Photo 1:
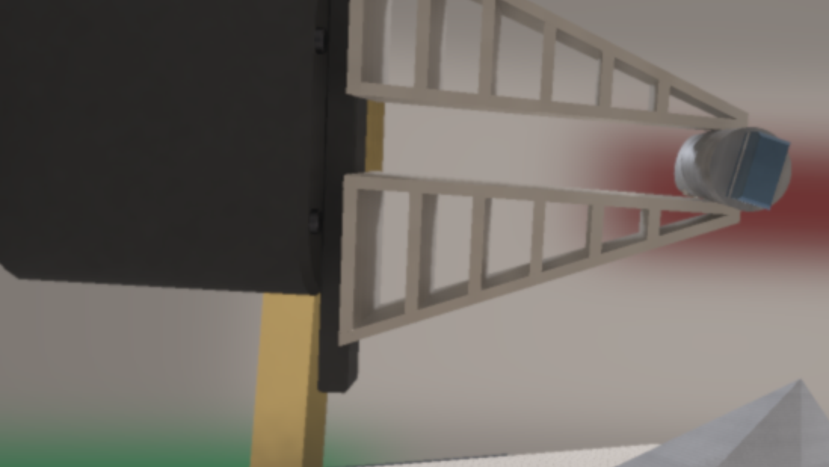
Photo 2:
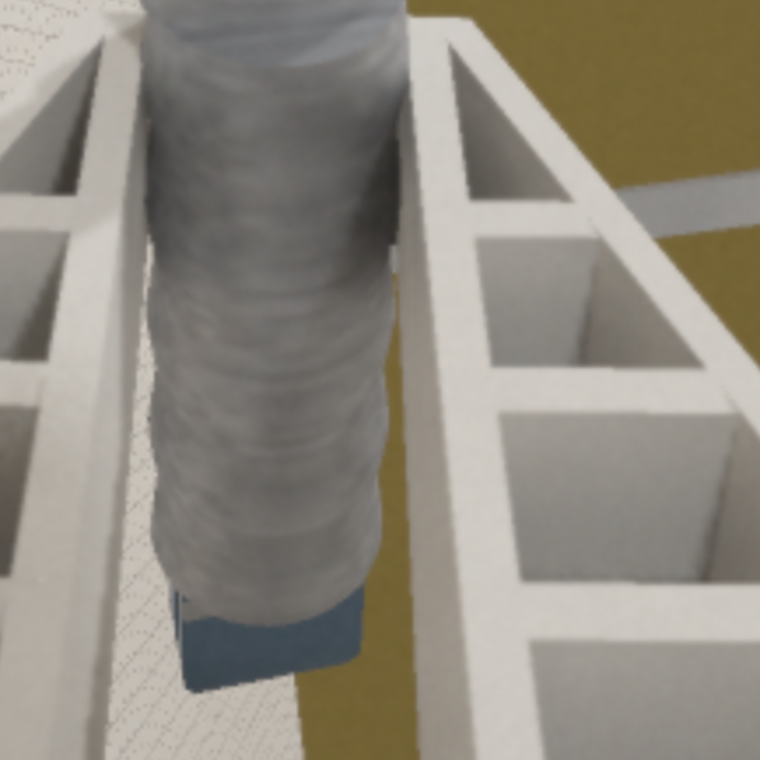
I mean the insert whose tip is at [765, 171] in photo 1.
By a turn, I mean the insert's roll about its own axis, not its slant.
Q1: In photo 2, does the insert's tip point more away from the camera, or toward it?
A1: Away
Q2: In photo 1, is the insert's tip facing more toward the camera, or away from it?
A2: Toward
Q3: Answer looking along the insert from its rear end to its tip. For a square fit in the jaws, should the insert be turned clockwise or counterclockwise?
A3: Clockwise
